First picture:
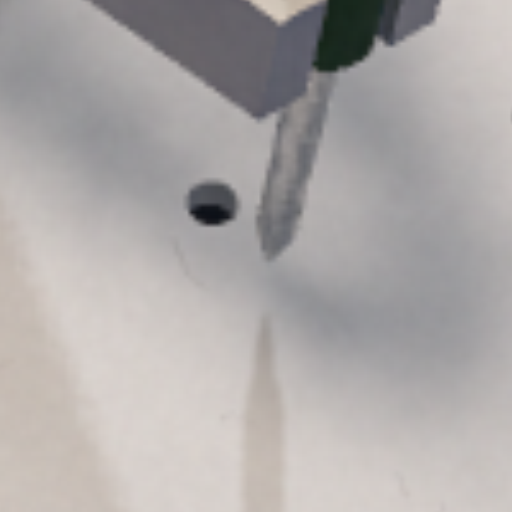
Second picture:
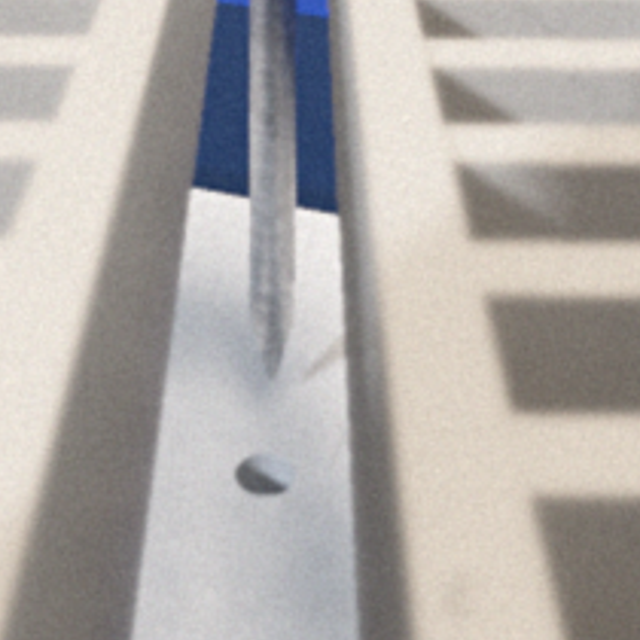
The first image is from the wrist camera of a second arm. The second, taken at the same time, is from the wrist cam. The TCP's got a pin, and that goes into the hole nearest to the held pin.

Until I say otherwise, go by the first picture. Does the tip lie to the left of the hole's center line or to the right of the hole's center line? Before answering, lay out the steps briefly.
Tip at (268, 259), hole at (212, 203)
Gap along the axis ≈ 2.2 mm
Pushed straight in, it lands at (266, 273)
Its miss has a component of 63.6 px to the right
Scale that way ≈ 11.63 px/mm
Offset = 63.6 / 11.63 = 5.5 mm
So: Right
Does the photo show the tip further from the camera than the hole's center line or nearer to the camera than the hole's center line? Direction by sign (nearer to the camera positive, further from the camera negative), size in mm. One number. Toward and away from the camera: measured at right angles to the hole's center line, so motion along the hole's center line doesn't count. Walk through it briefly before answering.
The first picture: tip at (268, 259), hole at (212, 203)
The second picture: tip at (271, 378), hole at (265, 474)
Let g be the gap along the axis, d the offset away from the first picture's camera, and s the offset to the right in the first picture
s ≈ 5.5 mm
In the first picture it looks -4.2 mm out along the axis: 0.53 g + 0.85 d - 0.01 s = -4.2
In the second picture it looks 6.9 mm out along the axis: 0.78 g - 0.45 d + 0.43 s = 6.9
Solving: g = 2.2 mm, d = -6.3 mm
So: 6.3
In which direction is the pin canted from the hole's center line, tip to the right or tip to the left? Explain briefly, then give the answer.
Tip at (268, 259)
30 mm back along its center line: (314, 66)
If it were straight, that would be at (299, 62)
The difference has a component of 14.9 px to the right
At about 12.9 px/mm, that's 14.9 / 12.9 = 1.2 mm
Its top leans asin(1.2 / 30) = 2° that way, so its tip points to the left
So: Left
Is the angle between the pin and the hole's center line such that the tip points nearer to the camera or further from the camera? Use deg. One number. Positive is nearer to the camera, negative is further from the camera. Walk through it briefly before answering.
If it were straight, the pin would be seen about 31° from end-on
It's seen about 31° from end-on
Its top leans 31 - 31 = 0°
So: 0
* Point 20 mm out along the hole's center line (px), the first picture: (228, 75)
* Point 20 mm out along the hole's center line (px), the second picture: (272, 233)
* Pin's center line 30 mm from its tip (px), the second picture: (272, 23)
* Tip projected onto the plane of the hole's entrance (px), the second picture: (270, 403)
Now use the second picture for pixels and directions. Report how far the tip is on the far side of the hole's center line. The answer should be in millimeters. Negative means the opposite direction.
8.2
